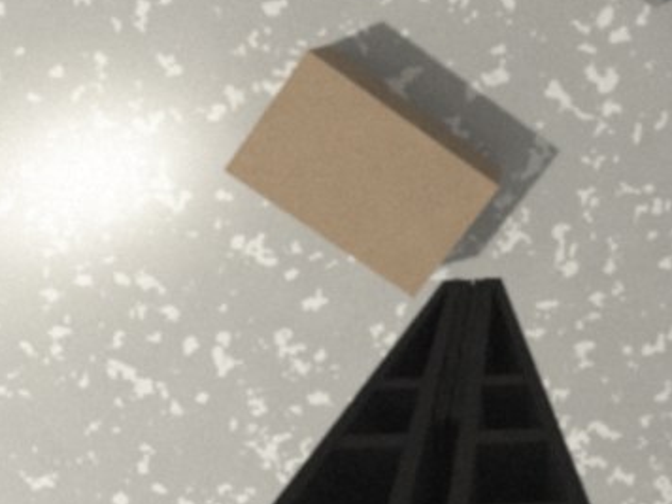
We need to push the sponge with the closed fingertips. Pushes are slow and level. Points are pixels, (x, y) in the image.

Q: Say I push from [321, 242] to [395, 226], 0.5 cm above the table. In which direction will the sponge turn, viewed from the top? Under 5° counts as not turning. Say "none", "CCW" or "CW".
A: CCW
